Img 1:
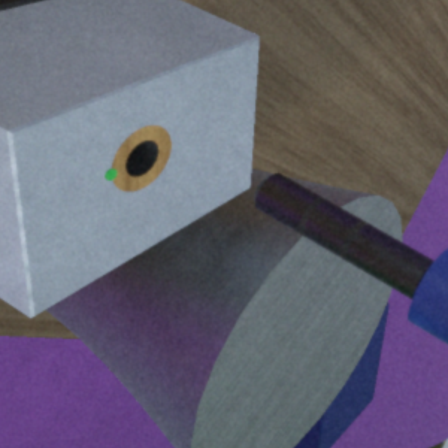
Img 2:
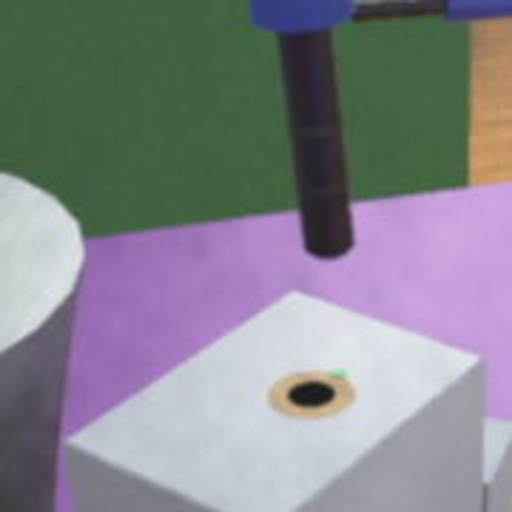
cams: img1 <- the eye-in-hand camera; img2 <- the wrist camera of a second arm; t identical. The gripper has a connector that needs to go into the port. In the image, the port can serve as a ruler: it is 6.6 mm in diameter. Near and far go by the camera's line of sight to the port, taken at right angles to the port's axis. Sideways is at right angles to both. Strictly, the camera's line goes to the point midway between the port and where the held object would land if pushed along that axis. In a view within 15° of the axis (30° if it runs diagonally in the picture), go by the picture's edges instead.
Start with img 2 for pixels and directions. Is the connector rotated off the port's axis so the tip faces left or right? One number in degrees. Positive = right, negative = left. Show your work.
Tip at (330, 252)
30 mm back along its center line: (302, 13)
If it were straight, that would be at (319, 15)
The difference has a component of 17.0 px left
At about 8.93 px/mm, that's 17.0 / 8.93 = 1.9 mm
Its rear end leans asin(1.9 / 30) = 4° that way, so its tip points right
Final answer: 4
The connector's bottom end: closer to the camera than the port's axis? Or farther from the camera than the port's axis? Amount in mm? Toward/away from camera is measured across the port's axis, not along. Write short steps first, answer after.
Img 2: tip at (330, 252), port at (311, 394)
Img 1: tip at (264, 188), port at (142, 158)
Let g be the gap along the axis, d the offset away from img 2's camera, and s the offset to the right in img 2
s ≈ 3.3 mm
In img 2 it looks 17.4 mm out along the axis: 0.84 g + 0.55 d - 0.01 s = 17.4
In img 1 it looks -4.7 mm across the axis (down is positive): 1.0 d - 0.08 s = -4.7
Solving: g = 23.7 mm, d = -4.4 mm
Final answer: closer, 4.4 mm
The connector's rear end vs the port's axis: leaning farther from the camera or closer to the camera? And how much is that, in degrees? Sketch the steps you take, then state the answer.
Tip at (330, 252)
30 mm back along its center line: (302, 13)
If it were straight, that would be at (319, 15)
The difference has a component of 2.5 px farther from the camera
At about 3.12 px/mm, that's 2.5 / 3.12 = 0.8 mm
Its rear end leans asin(0.8 / 30) = 2° that way, so its tip points closer to the camera
Final answer: farther, 2°
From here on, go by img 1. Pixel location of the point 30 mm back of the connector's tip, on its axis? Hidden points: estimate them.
(431, 284)
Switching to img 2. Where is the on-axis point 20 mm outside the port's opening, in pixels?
(304, 262)
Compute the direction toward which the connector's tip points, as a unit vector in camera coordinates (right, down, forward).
[0.06, 0.84, 0.54]
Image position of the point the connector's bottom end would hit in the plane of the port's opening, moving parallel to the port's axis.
(337, 412)
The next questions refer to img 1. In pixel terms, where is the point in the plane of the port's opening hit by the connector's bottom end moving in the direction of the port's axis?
(148, 127)
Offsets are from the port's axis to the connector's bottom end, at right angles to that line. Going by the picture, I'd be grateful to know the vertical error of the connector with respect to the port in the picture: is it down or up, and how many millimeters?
Up, 4.8 mm
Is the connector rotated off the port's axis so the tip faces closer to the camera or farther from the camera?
closer
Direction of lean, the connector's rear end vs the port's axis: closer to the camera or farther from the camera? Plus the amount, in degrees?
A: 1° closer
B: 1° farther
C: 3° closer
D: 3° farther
D
